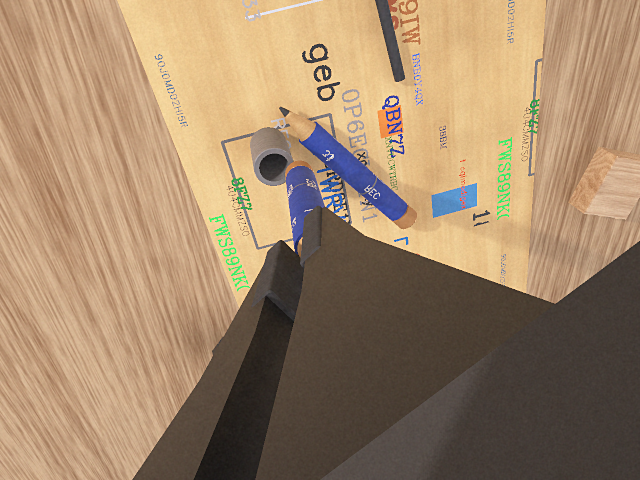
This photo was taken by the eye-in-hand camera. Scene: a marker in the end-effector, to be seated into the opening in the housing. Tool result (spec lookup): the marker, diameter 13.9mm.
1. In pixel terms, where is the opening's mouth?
(274, 167)
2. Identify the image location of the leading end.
(299, 174)
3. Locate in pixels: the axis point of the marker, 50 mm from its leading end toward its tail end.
(307, 209)
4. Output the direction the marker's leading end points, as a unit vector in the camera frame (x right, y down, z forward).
[-0.10, -0.40, 0.91]
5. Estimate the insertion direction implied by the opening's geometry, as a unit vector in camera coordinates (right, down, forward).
[-0.18, -0.52, 0.83]
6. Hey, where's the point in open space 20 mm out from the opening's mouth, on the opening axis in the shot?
(278, 185)
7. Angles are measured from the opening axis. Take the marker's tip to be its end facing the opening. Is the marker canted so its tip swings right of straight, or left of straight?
Right
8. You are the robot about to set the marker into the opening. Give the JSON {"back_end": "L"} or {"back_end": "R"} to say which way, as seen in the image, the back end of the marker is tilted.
{"back_end": "L"}
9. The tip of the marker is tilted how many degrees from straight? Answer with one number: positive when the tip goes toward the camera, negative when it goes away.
-9°
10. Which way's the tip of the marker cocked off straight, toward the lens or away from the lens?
Away
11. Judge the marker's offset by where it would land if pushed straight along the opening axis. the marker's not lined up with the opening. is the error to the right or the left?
to the right
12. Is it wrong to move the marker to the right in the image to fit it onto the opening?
Yes
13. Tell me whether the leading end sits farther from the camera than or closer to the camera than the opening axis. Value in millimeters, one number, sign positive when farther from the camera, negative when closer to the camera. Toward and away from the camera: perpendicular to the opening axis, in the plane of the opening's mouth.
5.7
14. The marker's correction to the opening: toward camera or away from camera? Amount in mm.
Toward camera, 5.7 mm.
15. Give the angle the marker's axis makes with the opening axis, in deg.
9 degrees
